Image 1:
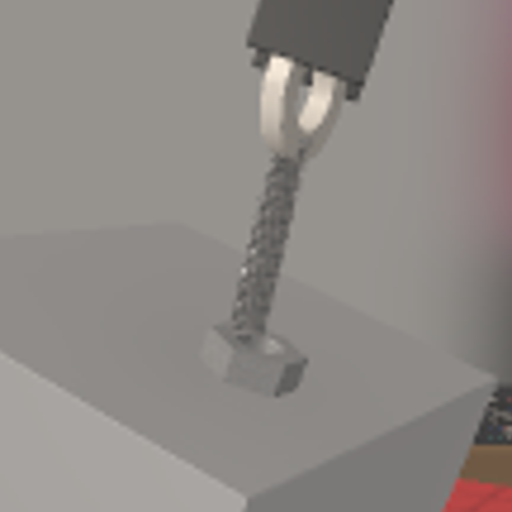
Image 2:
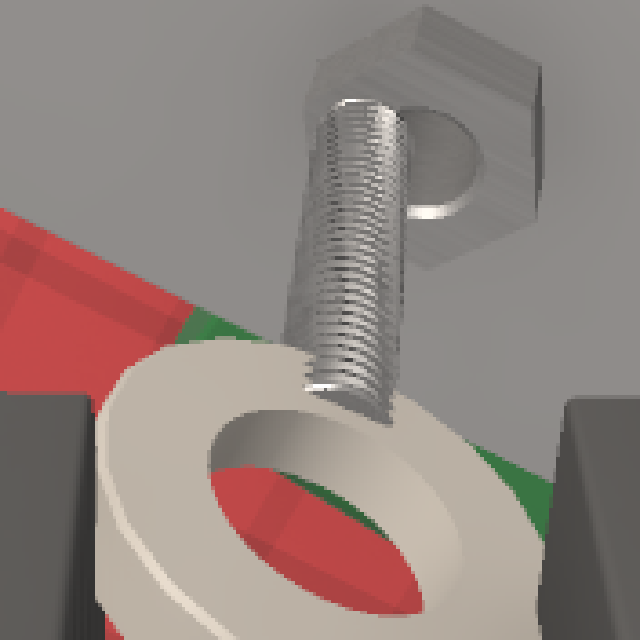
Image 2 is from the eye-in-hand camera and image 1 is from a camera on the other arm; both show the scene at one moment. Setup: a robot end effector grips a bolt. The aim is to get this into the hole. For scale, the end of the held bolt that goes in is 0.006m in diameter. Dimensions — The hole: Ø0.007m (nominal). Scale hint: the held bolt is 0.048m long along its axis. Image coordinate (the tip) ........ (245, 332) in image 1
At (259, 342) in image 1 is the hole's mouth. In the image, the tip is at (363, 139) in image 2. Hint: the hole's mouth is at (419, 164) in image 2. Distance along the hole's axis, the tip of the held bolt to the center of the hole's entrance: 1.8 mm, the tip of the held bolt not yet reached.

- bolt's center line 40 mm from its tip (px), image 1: (309, 72)
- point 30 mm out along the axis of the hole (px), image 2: (327, 497)
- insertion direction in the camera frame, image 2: [0.23, -0.56, 0.79]
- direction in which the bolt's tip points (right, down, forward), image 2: [0.11, -0.49, 0.86]
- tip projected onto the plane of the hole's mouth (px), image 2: (368, 123)
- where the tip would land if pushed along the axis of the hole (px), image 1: (242, 343)
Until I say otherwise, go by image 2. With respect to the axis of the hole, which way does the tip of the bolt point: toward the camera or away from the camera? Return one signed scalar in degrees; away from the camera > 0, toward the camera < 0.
+7
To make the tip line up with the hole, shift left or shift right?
right
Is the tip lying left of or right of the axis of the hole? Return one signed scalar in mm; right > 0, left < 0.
-4
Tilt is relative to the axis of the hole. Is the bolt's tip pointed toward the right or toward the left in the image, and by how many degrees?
Toward the left, 6°
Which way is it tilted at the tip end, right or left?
left
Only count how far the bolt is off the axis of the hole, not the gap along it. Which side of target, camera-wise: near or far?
Near.
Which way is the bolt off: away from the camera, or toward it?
toward
